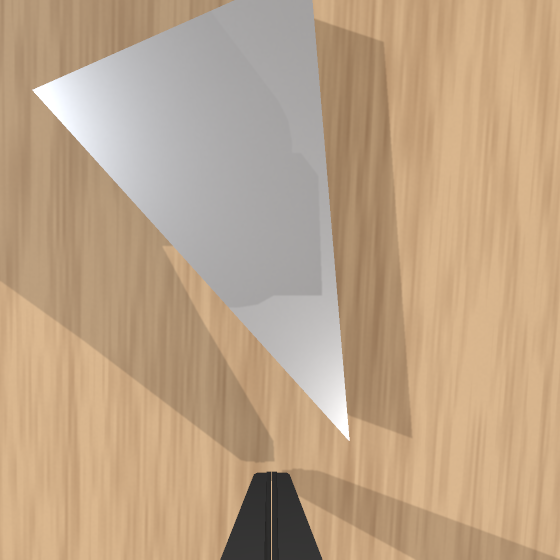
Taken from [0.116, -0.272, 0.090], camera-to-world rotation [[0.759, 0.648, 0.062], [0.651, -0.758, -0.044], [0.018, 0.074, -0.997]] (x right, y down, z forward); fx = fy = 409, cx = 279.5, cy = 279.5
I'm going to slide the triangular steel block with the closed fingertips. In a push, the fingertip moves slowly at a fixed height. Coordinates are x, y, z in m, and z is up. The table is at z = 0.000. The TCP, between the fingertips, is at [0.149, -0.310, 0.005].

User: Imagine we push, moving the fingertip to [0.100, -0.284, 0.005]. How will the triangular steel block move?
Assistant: It slides along with almost no turn.

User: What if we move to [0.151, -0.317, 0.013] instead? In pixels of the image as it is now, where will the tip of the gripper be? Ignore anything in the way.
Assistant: [256, 535]

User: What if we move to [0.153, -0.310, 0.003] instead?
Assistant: [287, 487]
